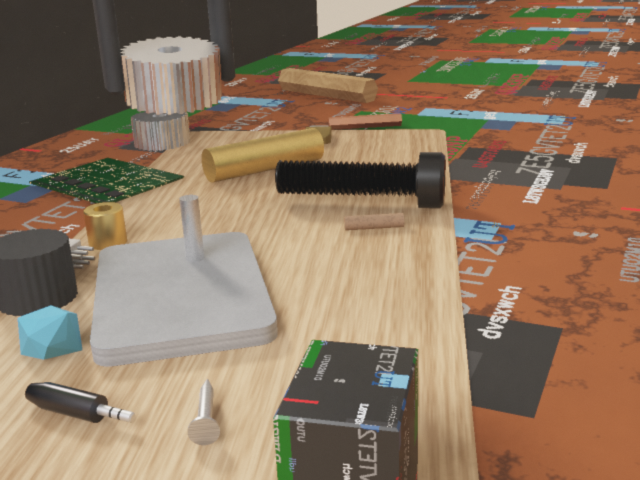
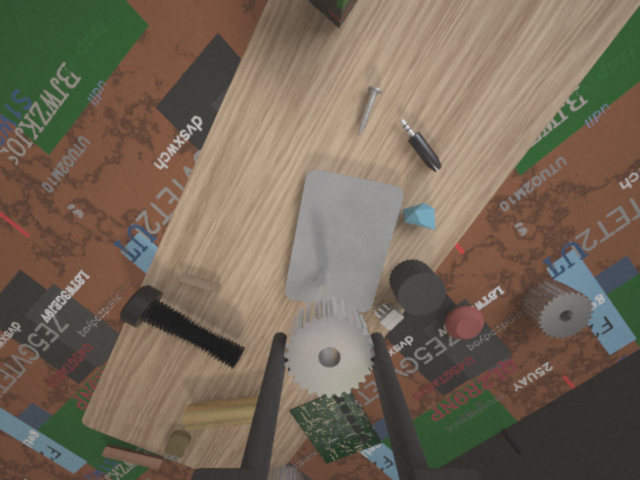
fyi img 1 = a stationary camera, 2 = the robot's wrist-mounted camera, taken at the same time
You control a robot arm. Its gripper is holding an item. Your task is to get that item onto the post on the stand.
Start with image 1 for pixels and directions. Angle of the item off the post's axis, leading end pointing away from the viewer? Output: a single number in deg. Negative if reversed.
7
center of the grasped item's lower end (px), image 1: (174, 98)
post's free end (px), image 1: (188, 197)
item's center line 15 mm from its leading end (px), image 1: (171, 63)
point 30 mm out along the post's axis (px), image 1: (181, 133)
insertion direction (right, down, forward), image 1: [0.04, 0.92, 0.38]
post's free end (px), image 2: (324, 290)
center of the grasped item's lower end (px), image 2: (327, 333)
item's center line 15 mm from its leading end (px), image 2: (328, 349)
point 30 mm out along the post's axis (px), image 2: (325, 314)
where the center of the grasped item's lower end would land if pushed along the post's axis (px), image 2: (326, 293)
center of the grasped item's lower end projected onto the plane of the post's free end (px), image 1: (184, 197)
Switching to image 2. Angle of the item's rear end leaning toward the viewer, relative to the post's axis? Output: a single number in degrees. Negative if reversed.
7
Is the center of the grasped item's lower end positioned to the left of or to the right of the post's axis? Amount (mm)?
right, 1.2 mm
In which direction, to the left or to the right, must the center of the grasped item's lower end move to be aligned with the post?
left
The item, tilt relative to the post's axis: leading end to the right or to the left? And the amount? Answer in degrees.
left, 1°
